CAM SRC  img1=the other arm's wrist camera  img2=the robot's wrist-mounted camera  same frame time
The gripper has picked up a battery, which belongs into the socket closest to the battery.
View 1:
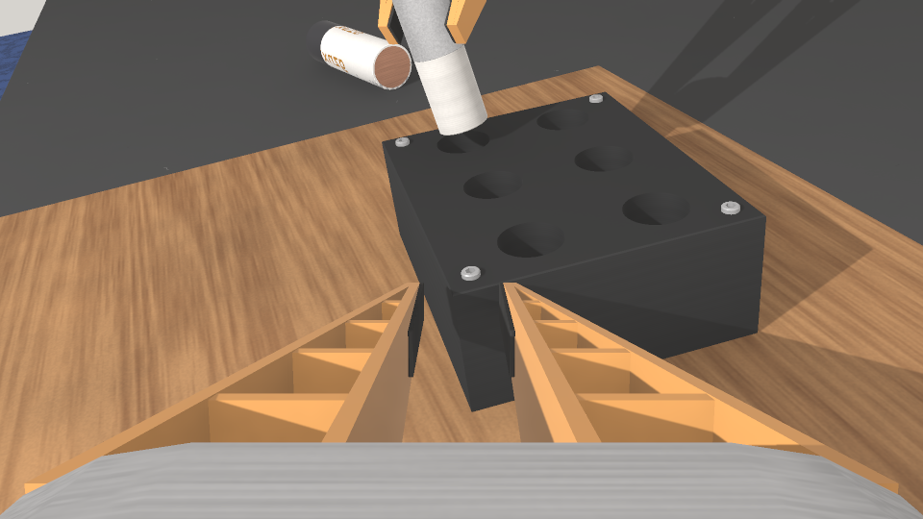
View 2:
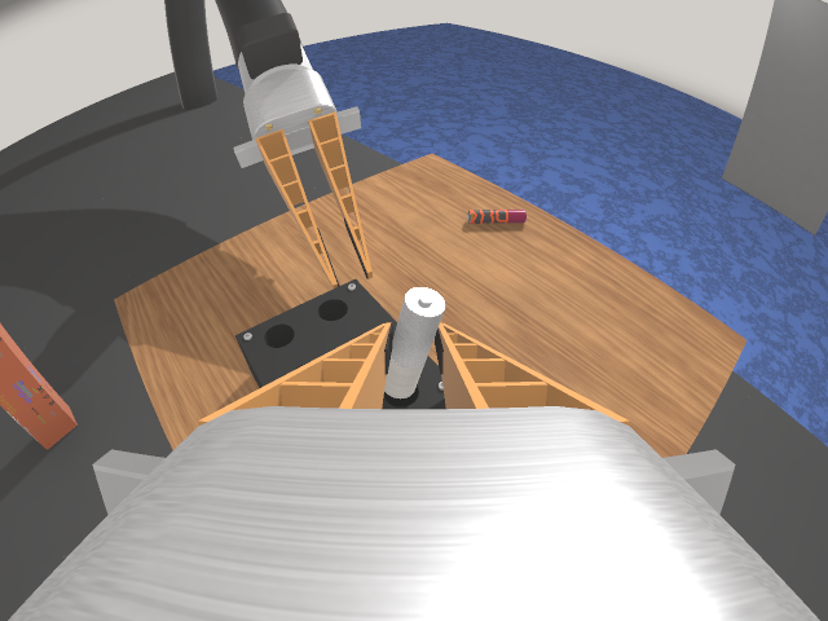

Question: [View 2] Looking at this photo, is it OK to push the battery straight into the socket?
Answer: No. Swing the battery's upper end 12° to the left, pivoting on its tip. Shift the battery 1 mm to the right. Then push it straight in.

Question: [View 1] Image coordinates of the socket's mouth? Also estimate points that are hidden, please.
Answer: [463, 141]

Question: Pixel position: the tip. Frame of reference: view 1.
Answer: [464, 125]

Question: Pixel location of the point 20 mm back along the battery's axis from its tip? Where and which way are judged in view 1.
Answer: [440, 58]

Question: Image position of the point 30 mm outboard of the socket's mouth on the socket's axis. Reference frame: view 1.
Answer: [448, 38]

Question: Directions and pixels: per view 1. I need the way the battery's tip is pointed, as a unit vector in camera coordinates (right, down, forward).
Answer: [0.32, 0.84, 0.43]

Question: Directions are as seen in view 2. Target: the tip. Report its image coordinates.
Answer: [398, 384]

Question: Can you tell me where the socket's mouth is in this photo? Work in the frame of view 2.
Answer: [401, 392]

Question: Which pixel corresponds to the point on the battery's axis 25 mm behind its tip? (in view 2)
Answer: [410, 347]

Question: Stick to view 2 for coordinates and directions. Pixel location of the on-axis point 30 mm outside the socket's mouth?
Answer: [399, 347]

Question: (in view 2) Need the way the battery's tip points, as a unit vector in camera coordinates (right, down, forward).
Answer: [-0.21, 0.69, 0.70]

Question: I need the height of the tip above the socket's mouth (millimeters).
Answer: 5

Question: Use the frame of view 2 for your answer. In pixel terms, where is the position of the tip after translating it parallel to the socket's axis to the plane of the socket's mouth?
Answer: [398, 391]

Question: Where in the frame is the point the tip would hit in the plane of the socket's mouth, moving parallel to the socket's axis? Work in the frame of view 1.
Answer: [466, 142]

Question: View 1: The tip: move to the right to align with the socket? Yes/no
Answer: No

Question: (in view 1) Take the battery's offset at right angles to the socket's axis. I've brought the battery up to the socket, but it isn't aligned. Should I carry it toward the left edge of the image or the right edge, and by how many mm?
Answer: The left edge, 1 mm
